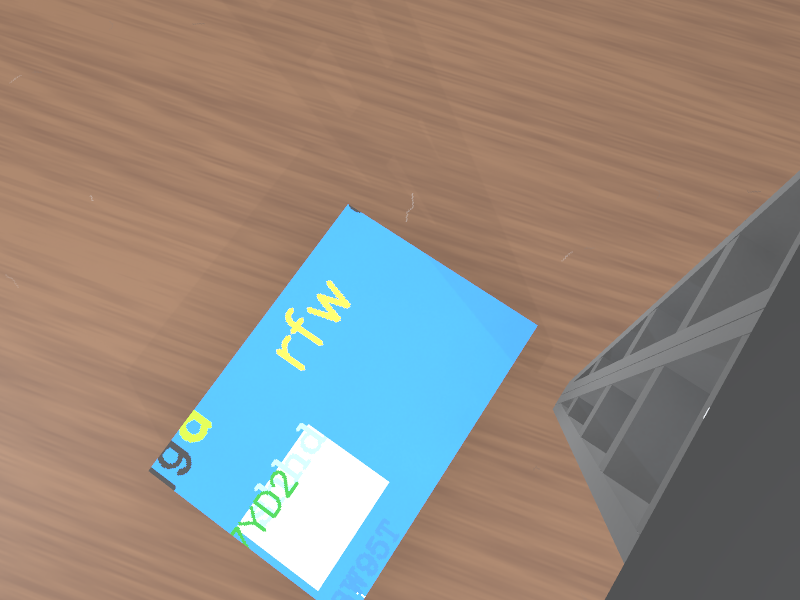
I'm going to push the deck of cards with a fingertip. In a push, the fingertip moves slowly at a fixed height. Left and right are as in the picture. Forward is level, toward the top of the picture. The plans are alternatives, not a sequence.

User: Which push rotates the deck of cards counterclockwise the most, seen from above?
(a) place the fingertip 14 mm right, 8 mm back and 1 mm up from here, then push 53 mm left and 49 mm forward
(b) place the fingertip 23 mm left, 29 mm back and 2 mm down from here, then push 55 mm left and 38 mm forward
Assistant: (a)
